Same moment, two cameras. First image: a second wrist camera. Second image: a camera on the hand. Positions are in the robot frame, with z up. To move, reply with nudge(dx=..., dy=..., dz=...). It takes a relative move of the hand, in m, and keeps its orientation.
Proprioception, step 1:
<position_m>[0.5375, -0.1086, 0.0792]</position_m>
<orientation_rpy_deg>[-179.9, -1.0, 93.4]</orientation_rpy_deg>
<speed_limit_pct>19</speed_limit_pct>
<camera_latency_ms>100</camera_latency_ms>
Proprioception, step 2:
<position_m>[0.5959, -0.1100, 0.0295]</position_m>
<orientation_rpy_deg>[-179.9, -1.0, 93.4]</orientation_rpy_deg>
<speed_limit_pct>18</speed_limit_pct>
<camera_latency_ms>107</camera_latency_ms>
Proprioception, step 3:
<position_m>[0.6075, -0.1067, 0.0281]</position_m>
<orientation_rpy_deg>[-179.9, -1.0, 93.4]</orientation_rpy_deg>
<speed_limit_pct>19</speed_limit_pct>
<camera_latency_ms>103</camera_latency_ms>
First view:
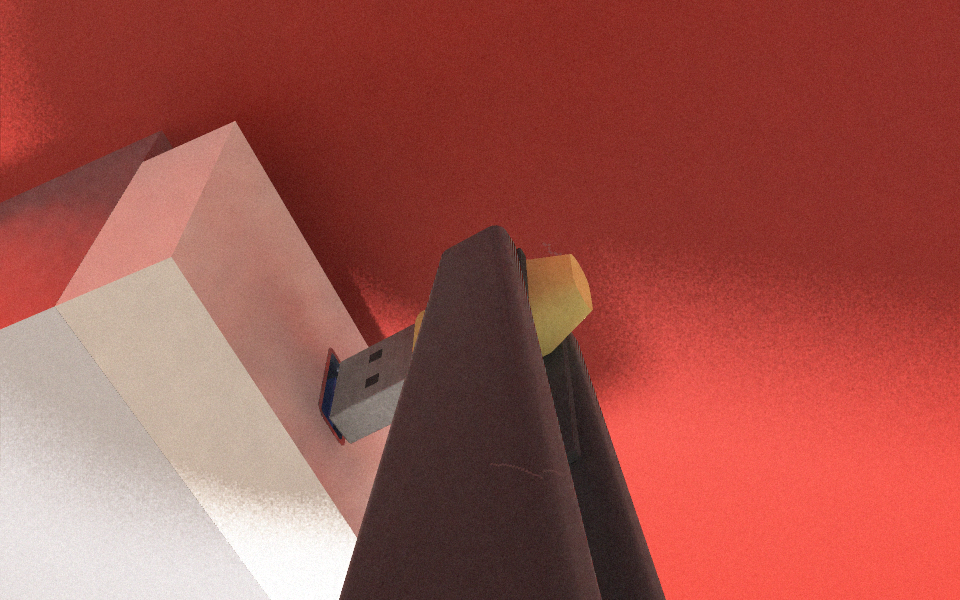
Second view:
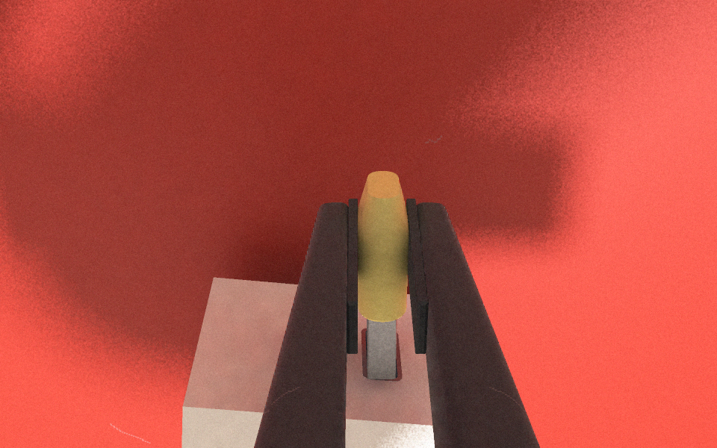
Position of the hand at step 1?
[0.5375, -0.1086, 0.0792]
